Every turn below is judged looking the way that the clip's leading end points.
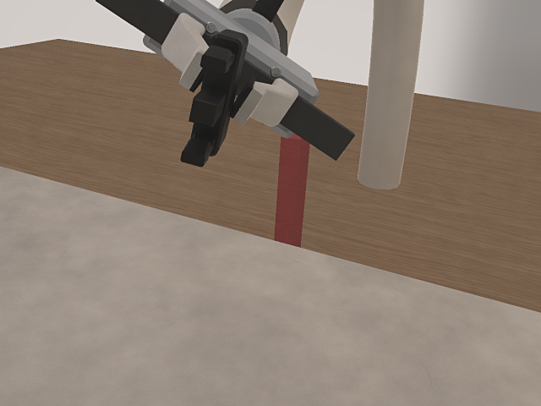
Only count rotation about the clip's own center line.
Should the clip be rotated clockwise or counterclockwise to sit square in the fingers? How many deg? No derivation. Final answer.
counterclockwise, 19 degrees
